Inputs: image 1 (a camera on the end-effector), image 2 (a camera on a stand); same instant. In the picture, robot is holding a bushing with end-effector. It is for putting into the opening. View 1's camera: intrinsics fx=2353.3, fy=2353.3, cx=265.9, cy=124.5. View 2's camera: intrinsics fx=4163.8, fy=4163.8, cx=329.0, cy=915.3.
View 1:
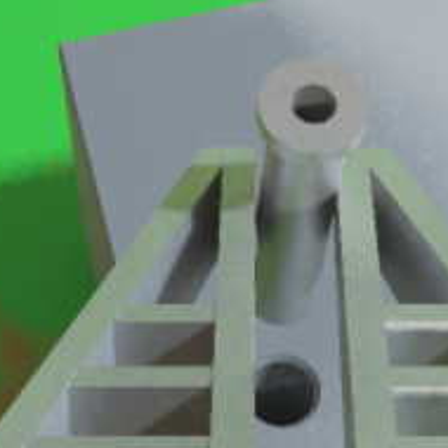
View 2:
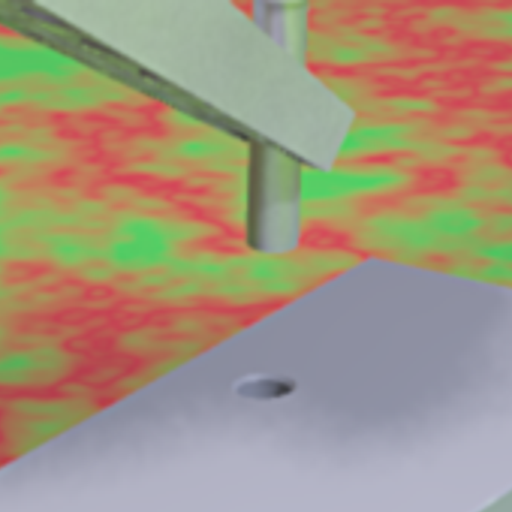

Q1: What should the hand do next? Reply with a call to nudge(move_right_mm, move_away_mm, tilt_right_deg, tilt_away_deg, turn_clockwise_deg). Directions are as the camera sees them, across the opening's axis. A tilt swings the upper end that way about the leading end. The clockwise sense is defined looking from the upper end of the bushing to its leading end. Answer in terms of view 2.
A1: nudge(-1.2, -1.1, -3, 3, 0)
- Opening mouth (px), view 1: (280, 391)
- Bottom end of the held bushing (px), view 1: (281, 293)
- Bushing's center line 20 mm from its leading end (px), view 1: (300, 182)
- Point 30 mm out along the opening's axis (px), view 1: (282, 244)
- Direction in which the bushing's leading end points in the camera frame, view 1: [-0.07, 0.50, 0.86]
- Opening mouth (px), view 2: (263, 386)
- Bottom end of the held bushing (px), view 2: (271, 241)
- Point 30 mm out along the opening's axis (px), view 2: (259, 140)
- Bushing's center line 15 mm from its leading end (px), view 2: (276, 119)
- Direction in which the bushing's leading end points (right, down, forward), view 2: [-0.04, 0.84, 0.54]
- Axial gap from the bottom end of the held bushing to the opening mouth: 17 mm
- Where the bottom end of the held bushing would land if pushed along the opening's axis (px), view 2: (274, 382)
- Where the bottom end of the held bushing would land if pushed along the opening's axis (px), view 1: (280, 374)
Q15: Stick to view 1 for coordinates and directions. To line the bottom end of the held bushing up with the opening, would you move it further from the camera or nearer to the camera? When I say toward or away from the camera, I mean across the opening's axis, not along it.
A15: Nearer
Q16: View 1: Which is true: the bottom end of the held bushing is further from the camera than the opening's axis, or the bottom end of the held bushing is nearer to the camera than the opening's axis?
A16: Further
